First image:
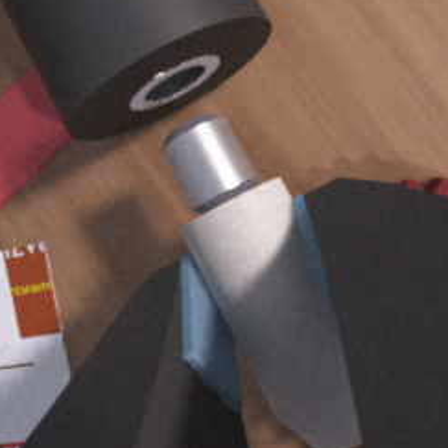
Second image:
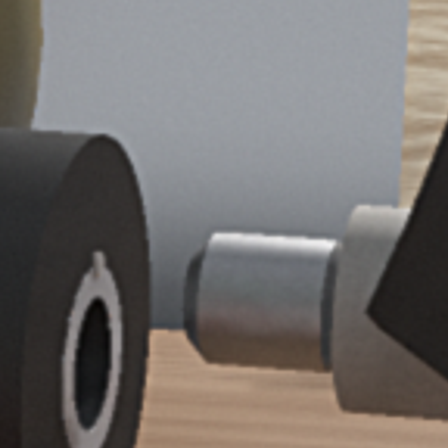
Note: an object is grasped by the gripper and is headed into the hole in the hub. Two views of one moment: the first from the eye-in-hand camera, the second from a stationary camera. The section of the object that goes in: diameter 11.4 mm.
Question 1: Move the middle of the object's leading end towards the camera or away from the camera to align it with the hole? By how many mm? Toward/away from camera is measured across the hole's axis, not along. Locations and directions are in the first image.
Away, 6 mm
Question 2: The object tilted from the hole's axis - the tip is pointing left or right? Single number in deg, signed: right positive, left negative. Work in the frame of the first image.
0
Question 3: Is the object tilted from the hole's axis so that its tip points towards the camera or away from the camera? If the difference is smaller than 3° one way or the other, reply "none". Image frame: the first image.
none
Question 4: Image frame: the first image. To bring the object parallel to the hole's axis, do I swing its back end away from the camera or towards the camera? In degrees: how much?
0°
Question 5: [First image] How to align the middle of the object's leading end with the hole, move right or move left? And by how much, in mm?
Right, 1 mm
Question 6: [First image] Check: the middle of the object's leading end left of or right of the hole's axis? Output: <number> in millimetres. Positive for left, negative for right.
1
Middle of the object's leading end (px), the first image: (188, 126)
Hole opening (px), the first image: (175, 84)
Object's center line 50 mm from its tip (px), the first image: (340, 414)
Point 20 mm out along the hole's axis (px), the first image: (229, 186)
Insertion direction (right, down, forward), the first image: [-0.46, -0.88, 0.10]
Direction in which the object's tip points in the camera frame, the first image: [-0.46, -0.88, 0.10]
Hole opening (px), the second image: (92, 363)
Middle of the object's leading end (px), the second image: (194, 296)
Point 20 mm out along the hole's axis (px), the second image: (316, 382)
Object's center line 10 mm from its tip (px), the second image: (307, 305)
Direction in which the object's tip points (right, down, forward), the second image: [-0.98, -0.08, 0.19]
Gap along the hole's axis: 9 mm
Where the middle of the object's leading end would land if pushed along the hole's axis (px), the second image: (95, 288)
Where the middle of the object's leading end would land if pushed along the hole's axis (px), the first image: (162, 78)
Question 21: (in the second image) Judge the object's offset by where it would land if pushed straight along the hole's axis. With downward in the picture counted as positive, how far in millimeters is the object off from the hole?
-7 mm
